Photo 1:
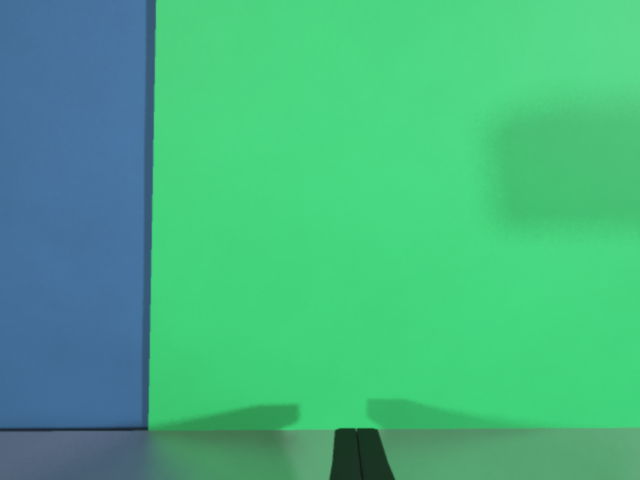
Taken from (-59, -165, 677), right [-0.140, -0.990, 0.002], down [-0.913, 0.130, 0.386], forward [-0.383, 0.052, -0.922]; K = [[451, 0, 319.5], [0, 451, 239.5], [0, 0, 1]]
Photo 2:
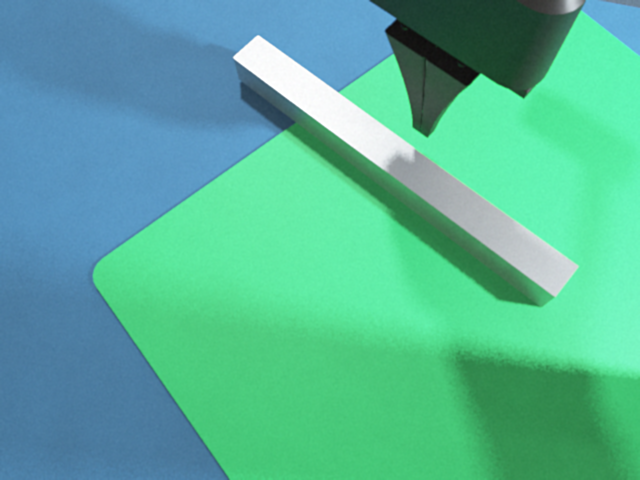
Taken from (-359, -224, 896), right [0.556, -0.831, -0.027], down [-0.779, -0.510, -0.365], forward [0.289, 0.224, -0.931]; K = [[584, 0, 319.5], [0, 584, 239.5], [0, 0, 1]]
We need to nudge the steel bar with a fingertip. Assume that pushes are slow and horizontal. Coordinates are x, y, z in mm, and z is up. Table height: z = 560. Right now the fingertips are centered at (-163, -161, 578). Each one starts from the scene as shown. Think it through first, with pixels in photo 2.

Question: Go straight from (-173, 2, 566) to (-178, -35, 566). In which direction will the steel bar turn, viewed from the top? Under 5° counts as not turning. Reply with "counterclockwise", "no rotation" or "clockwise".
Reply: Center of mass: (390, 162)
Path: (212, 42) to (250, 70)
Looking along the push, its line passes 4 mm right of the center of mass.
That leaves almost no lever to turn it.
Answer: no rotation

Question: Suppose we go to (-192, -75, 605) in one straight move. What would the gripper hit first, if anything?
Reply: Path of the gripper's tip: (423, 130) to (280, 75)
Height above the table: 18 mm to 45 mm
Nothing is in the way.
Answer: Nothing

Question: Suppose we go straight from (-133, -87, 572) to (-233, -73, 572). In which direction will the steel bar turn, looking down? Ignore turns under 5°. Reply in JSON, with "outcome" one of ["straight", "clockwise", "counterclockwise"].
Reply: Center of mass: (390, 162)
Path: (349, 53) to (246, 151)
Looking along the push, its line passes 74 mm right of the center of mass.
Pushing on the right turns it counterclockwise.
Answer: {"outcome": "counterclockwise"}

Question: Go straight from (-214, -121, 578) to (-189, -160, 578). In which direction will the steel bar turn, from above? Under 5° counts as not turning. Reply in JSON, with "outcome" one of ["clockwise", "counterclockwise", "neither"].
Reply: Center of mass: (390, 162)
Path: (325, 160) to (400, 160)
Looking along the push, its line passes 3 mm right of the center of mass.
That leaves almost no lever to turn it.
Answer: {"outcome": "neither"}

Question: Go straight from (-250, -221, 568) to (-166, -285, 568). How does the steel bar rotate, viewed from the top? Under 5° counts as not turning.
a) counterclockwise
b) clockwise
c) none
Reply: Center of mass: (390, 162)
Path: (434, 298) to (598, 240)
Looking along the push, its line passes 90 mm right of the center of mass.
Pushing on the right turns it counterclockwise.
Answer: a
